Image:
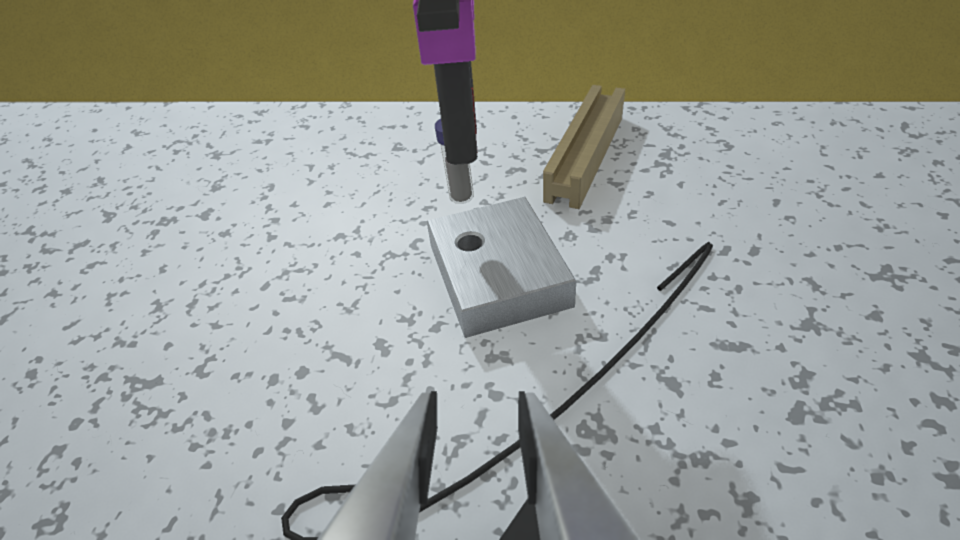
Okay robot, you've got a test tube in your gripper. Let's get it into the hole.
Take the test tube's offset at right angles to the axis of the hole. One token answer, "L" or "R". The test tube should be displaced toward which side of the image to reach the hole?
R
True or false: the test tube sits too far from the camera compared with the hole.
True
